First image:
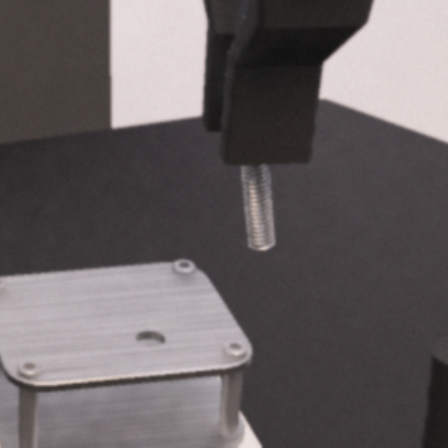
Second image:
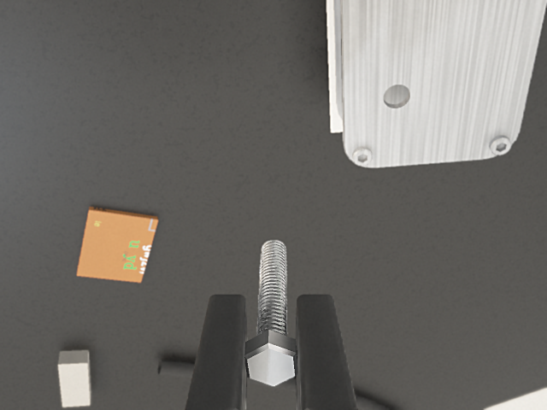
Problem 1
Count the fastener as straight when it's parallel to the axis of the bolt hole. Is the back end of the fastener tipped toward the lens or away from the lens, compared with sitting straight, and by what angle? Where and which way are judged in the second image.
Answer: Toward the lens, 9.2°

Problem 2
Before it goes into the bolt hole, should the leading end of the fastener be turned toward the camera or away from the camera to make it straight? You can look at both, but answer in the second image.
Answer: toward

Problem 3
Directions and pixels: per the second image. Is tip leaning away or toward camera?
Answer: away

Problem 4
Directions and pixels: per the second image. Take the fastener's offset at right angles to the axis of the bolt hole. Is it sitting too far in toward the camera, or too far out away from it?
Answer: Too far out away from it

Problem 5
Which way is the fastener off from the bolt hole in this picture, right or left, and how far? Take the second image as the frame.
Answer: Left, 37.3 mm

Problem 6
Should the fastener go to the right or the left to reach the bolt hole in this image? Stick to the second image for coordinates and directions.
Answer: The right
